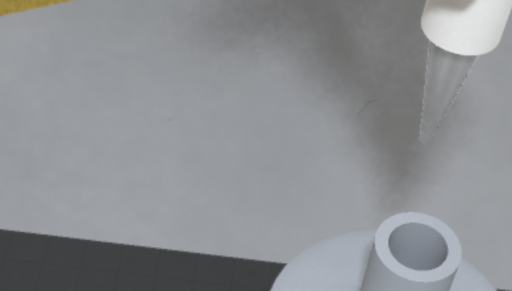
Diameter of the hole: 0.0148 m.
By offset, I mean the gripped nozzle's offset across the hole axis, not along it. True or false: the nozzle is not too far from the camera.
False
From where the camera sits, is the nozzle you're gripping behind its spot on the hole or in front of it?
Behind
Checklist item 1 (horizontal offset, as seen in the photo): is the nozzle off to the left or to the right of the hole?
Left
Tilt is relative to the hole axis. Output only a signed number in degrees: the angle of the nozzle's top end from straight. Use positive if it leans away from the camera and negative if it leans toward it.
2
